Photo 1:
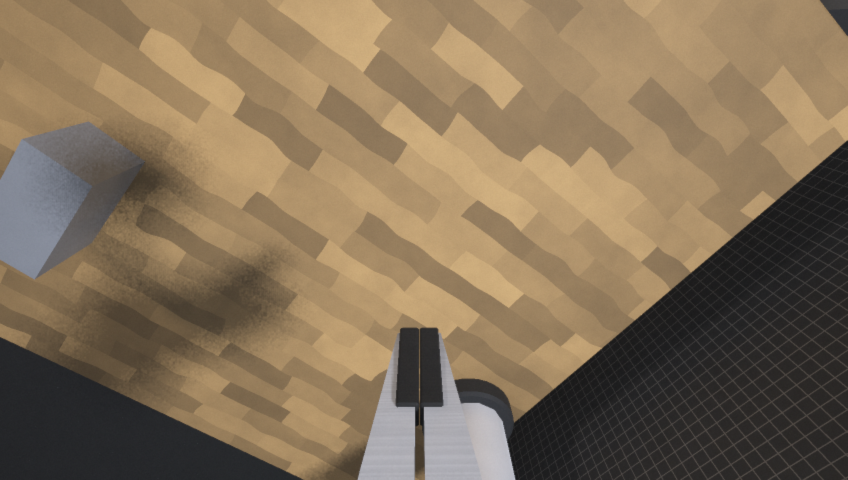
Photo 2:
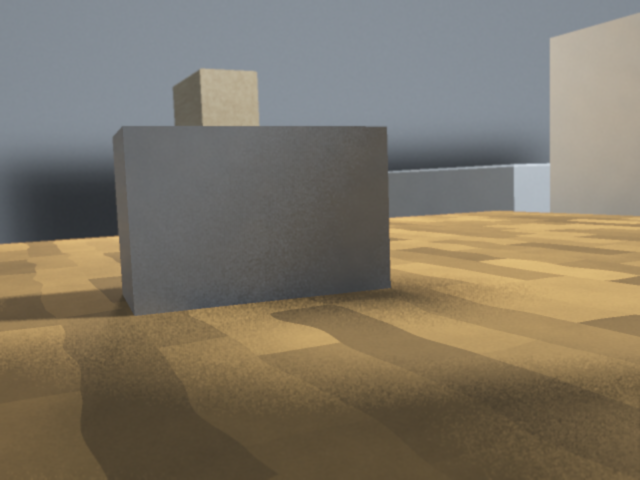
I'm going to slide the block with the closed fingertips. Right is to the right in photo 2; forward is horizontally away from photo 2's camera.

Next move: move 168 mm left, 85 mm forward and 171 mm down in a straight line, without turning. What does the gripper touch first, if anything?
Nothing
